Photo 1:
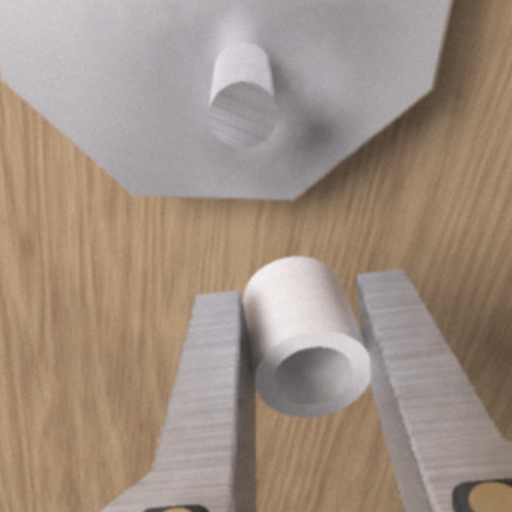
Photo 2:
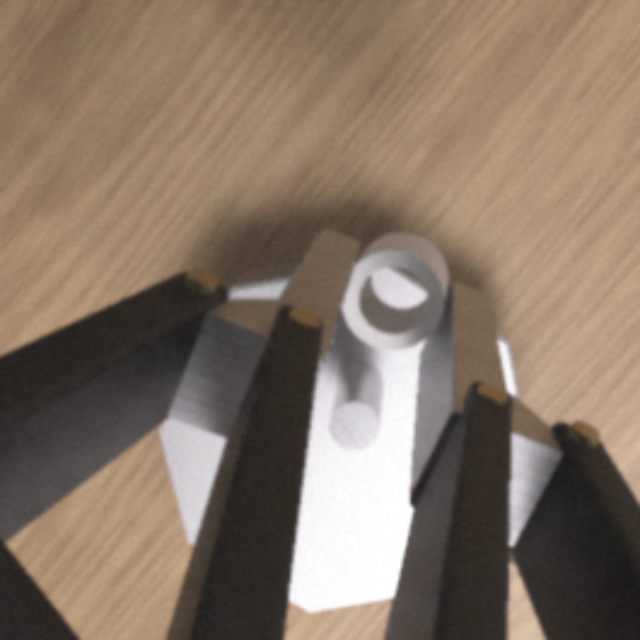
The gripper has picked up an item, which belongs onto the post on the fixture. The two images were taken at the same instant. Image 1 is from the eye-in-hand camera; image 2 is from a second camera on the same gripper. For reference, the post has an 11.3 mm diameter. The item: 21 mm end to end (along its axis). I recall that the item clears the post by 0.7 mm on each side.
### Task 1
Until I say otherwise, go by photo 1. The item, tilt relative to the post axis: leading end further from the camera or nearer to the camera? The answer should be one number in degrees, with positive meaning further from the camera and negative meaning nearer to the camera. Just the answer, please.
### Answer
-1
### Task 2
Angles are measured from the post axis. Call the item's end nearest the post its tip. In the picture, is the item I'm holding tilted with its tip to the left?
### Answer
Yes
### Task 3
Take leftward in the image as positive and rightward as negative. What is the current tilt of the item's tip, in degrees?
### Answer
5°
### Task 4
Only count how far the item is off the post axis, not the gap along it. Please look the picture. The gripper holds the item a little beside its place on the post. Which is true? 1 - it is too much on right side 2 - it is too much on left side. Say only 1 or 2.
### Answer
1
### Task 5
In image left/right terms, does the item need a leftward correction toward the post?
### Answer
Yes
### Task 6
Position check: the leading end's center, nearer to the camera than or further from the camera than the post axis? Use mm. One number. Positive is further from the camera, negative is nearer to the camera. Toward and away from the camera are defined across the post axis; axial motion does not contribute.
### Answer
+35
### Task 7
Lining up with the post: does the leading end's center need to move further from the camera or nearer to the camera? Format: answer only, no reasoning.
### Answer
nearer
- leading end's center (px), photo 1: [292, 297]
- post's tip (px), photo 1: [242, 116]
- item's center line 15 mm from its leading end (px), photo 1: [306, 350]
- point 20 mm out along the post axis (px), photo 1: [243, 166]
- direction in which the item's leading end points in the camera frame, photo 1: [-0.04, -0.56, 0.83]
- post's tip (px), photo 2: [354, 426]
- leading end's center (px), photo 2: [402, 277]
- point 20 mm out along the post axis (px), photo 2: [348, 467]
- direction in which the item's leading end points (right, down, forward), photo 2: [0.01, -0.18, 0.98]
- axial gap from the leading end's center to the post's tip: 3 mm
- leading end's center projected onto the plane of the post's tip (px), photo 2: [402, 273]
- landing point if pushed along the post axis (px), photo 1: [291, 287]
